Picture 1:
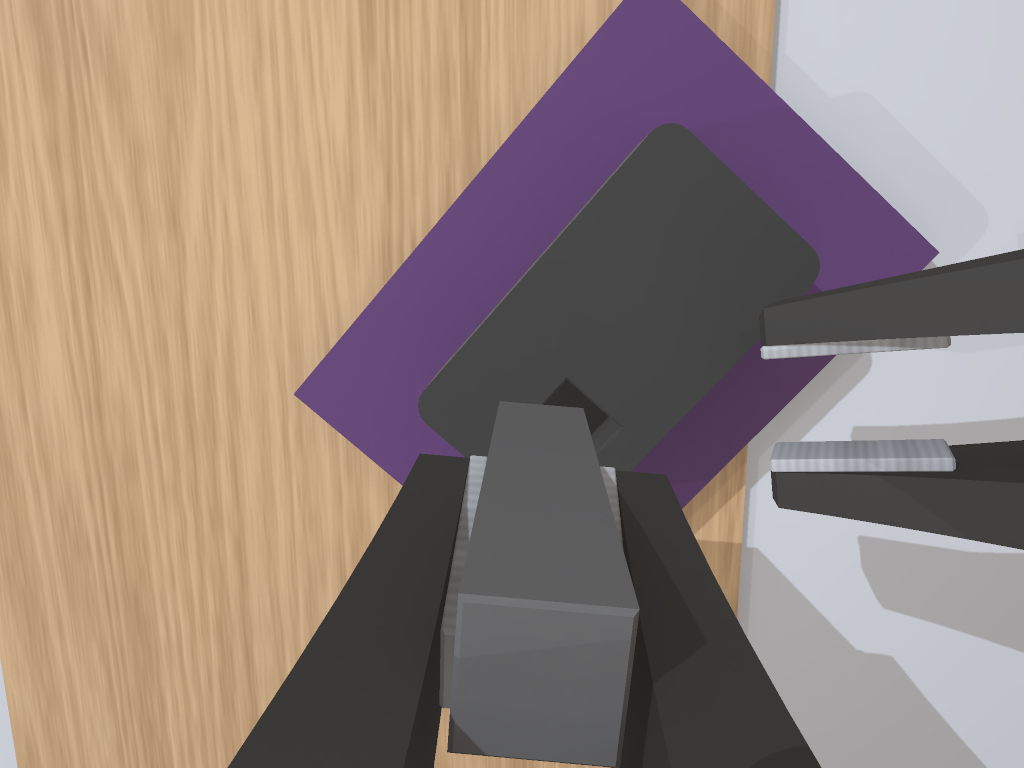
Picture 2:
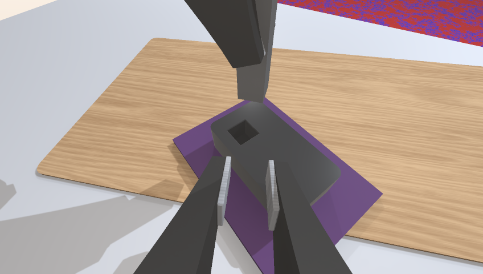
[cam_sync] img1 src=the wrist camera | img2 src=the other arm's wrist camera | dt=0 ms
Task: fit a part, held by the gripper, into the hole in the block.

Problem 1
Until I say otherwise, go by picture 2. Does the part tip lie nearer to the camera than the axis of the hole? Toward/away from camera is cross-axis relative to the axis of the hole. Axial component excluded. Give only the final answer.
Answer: No

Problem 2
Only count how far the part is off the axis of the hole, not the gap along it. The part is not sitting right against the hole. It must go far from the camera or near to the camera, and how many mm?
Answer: Near to the camera, by 6 mm.

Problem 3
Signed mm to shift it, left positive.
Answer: 6 mm

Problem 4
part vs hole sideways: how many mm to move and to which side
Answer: 6 mm, left
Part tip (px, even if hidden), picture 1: (537, 444)
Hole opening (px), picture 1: (569, 429)
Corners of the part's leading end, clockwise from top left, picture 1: (502, 403), (580, 409), (572, 484), (496, 477)
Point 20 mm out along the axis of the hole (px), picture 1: (573, 456)
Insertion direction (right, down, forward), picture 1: [0.04, -0.20, 0.98]
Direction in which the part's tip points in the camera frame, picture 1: [0.03, -0.20, 0.98]
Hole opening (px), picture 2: (242, 131)
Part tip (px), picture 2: (253, 93)
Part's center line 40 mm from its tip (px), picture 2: (255, 22)
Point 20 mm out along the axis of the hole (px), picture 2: (242, 111)
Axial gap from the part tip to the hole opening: 30 mm
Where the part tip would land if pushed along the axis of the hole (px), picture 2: (252, 125)
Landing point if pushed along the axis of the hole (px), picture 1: (539, 405)

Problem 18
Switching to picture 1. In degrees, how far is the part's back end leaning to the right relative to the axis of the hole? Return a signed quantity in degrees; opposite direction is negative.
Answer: 1

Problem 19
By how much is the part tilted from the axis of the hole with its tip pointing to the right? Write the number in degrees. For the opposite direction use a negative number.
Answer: -1
